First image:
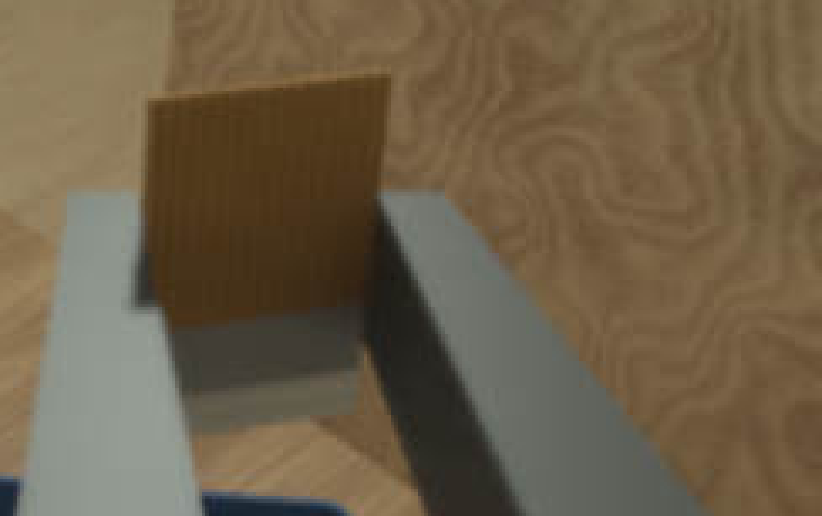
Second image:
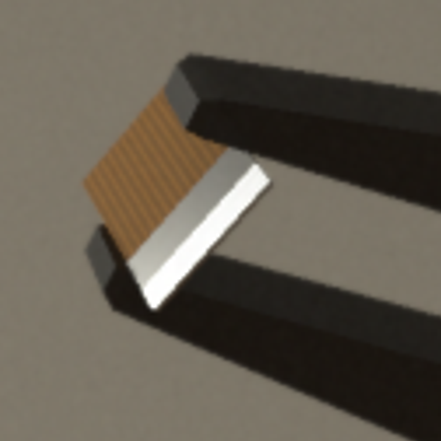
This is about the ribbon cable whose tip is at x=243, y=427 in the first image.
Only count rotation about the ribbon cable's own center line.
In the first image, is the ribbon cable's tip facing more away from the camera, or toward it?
Away
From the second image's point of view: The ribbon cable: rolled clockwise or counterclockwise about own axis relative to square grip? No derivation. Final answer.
Clockwise
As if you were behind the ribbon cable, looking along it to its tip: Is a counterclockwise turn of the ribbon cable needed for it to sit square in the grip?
No
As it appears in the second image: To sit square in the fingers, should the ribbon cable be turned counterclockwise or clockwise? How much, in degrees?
Counterclockwise, 16 degrees
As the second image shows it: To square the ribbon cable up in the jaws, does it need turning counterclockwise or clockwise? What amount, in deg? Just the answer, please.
Counterclockwise, 16 degrees
